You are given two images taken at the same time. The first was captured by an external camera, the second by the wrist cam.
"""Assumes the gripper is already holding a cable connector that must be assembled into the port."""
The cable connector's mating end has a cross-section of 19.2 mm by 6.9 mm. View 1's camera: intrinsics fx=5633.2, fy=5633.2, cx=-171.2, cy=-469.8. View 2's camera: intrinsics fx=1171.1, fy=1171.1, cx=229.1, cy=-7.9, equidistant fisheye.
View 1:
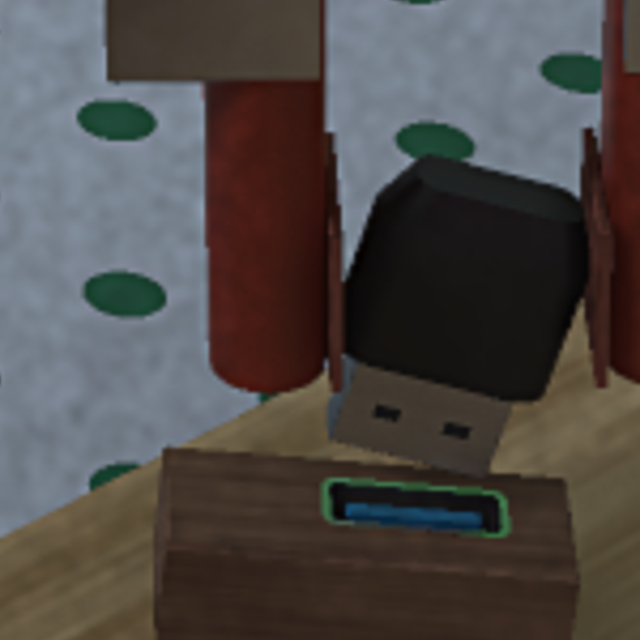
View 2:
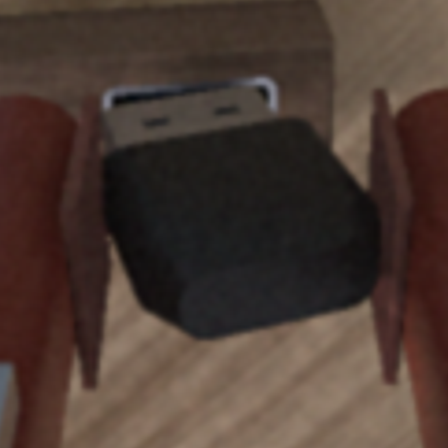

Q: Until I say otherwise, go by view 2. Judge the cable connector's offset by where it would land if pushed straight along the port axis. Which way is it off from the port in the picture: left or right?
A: Left
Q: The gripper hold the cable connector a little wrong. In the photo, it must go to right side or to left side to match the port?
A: Right side
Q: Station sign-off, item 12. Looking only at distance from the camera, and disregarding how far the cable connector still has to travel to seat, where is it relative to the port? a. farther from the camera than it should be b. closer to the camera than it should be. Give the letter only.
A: b
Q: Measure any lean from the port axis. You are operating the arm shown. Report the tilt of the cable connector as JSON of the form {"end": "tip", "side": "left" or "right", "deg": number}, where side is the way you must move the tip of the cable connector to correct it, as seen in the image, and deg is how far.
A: {"end": "tip", "side": "right", "deg": 11}
